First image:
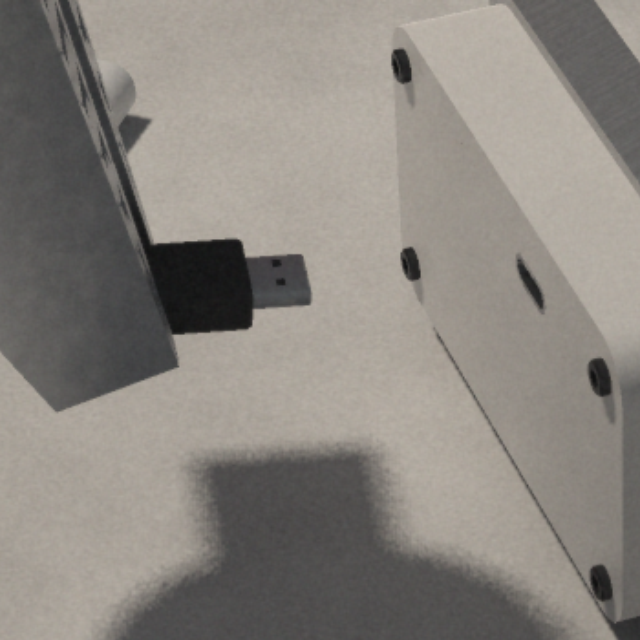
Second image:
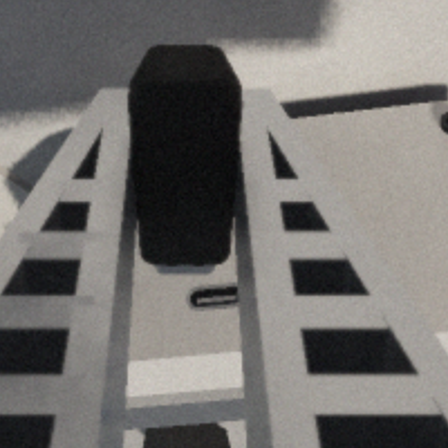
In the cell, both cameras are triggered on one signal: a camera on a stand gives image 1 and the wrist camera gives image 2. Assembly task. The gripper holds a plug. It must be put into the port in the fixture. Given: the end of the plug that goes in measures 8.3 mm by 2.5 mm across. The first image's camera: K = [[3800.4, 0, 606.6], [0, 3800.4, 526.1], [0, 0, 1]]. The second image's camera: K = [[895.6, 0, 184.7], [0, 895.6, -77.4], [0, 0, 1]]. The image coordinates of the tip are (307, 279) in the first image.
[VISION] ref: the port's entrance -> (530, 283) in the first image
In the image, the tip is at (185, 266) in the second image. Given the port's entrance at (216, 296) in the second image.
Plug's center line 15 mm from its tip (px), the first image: (177, 288)
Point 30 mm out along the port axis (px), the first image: (290, 340)
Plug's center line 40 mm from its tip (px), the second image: (185, 105)
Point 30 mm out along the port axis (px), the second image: (183, 201)
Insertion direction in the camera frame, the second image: [0.18, 0.73, 0.66]
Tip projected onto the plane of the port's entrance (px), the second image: (215, 349)
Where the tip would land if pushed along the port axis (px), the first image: (530, 227)
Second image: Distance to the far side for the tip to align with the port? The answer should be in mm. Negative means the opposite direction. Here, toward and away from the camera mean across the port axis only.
+8.0
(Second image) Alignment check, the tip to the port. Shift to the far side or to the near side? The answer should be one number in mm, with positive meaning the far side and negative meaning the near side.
+8.0
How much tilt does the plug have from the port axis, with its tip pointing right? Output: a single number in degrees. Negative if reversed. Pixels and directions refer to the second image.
-9
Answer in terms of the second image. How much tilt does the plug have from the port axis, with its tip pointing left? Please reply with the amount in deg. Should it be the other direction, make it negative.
+9
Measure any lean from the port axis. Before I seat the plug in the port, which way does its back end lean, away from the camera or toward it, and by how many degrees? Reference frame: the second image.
Toward the camera, by 7 degrees.
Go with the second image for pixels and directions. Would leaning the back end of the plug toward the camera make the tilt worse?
Yes
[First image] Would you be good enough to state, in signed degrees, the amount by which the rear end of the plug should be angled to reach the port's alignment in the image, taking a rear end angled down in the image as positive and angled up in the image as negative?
+9°
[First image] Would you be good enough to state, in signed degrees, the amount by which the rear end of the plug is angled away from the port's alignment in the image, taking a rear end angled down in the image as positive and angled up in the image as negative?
-9°
